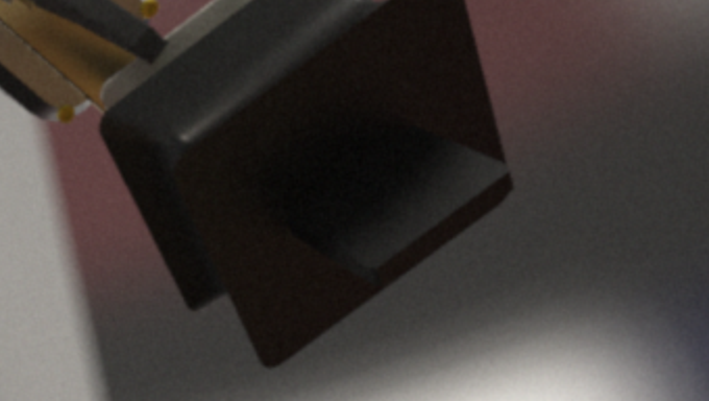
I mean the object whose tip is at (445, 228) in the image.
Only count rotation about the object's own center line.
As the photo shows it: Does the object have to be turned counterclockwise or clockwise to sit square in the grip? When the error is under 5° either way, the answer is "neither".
counterclockwise
